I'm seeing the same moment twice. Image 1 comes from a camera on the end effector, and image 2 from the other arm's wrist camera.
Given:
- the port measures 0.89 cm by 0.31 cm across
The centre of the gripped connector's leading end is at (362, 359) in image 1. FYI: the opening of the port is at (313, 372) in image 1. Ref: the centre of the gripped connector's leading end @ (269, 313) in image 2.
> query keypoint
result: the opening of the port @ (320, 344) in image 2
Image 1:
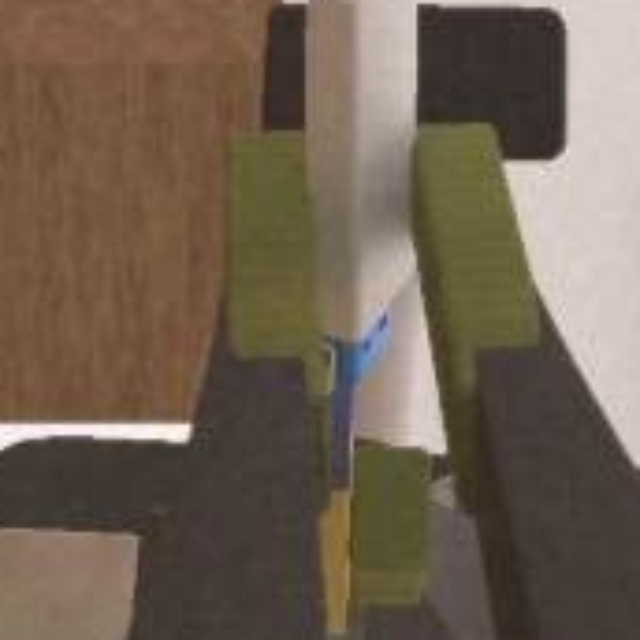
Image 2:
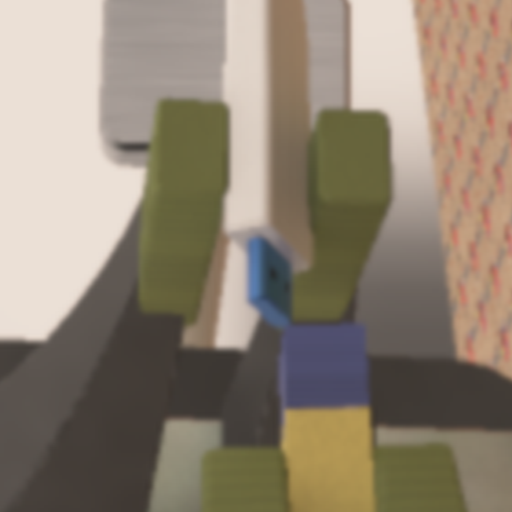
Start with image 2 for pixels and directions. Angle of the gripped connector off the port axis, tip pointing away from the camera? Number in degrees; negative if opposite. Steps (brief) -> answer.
Tip at (269, 313)
30 mm back along its center line: (268, 64)
If it were straight, that would be at (262, 52)
The difference has a component of 11.8 px farther from the camera
At about 3.78 px/mm, that's 11.8 / 3.78 = 3.1 mm
Its back end leans asin(3.1 / 30) = 6° that way, so its tip points closer to the camera
Answer: -6

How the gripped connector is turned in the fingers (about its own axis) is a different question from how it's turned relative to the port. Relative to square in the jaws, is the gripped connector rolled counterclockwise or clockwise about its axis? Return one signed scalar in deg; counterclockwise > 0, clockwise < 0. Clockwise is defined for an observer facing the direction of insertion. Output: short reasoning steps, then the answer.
Across its tip, its midline runs from (258, 315) to (280, 311)
Square in the fingers, that would run from (257, 312) to (281, 313)
So it's rolled about 30° clockwise
Answer: -30

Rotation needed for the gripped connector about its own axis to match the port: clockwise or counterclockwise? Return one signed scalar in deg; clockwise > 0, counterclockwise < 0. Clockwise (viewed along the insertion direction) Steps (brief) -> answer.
Across its tip, its midline runs from (258, 315) to (280, 311)
Matched to the port, that would run from (257, 313) to (281, 313)
So it's rolled about 24° clockwise
Answer: -24

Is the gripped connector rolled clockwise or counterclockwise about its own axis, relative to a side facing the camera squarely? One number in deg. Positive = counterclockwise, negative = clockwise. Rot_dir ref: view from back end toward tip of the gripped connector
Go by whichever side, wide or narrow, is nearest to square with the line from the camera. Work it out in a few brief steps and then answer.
Across its tip, its midline runs from (258, 315) to (280, 311)
Square to the camera, that would run from (257, 313) to (281, 313)
So it's rolled about 23° clockwise
Answer: -23

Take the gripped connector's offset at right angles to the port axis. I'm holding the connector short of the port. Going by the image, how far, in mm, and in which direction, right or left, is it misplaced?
5.1 mm, left

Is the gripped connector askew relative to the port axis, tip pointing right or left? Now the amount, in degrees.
1° left

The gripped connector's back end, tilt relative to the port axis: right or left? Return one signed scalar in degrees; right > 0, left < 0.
1

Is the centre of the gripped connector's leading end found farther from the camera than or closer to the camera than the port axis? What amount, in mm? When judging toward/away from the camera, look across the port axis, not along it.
4.7 mm farther

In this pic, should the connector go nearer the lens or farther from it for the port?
Nearer
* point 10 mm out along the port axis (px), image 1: (315, 280)
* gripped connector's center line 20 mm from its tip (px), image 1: (362, 177)
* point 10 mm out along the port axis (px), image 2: (316, 249)
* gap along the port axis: 4.9 mm
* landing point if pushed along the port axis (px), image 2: (270, 359)
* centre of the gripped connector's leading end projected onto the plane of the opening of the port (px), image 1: (361, 405)
